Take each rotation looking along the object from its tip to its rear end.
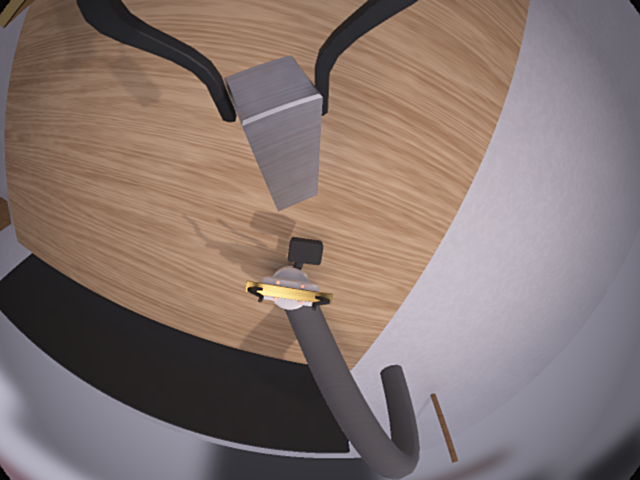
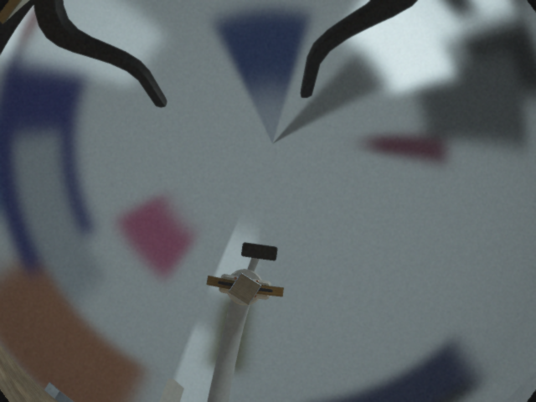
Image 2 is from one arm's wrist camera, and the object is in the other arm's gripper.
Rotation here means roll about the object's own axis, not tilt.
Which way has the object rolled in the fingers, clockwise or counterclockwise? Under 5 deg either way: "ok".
Clockwise
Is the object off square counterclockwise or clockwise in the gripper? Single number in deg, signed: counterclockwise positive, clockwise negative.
-24
